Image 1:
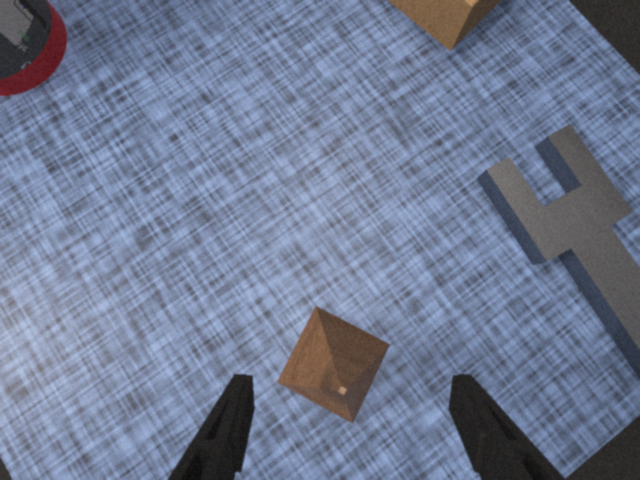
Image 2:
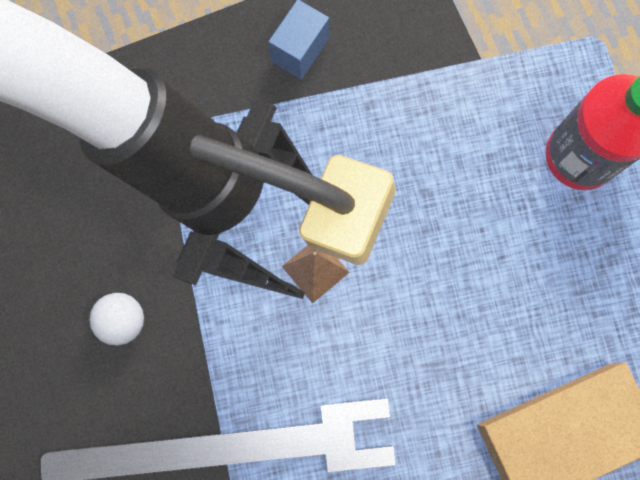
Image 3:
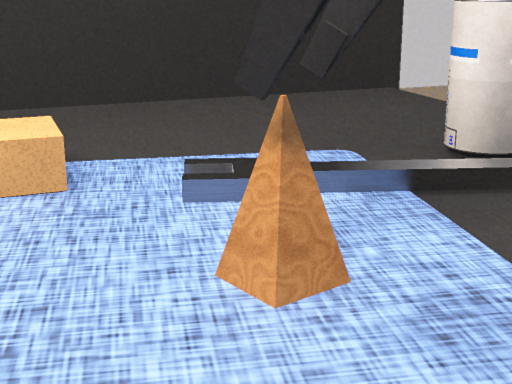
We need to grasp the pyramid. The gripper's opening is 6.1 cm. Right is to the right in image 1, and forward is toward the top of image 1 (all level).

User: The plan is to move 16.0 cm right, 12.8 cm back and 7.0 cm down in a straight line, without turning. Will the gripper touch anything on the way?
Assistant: Yes
